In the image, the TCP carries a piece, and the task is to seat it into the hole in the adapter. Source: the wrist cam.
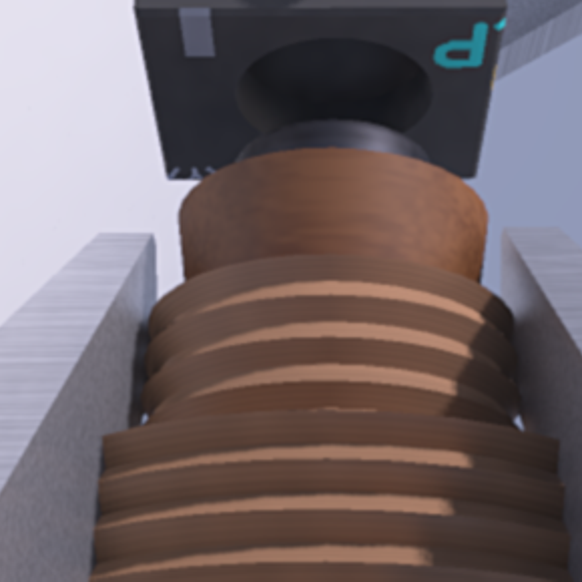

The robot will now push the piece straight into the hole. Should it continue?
Not yet. Swing the piece's back end 2° toward the viewer, pivoting on its tip. Then slide it straight in.
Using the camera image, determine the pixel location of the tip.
(333, 169)
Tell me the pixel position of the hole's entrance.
(334, 97)
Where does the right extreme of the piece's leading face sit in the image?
(429, 170)
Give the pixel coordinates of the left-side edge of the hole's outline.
(236, 98)
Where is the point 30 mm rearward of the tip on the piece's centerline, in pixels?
(330, 471)
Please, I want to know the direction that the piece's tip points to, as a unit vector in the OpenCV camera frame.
[0.01, -0.82, 0.57]
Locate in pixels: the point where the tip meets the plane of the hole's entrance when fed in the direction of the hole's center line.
(332, 96)
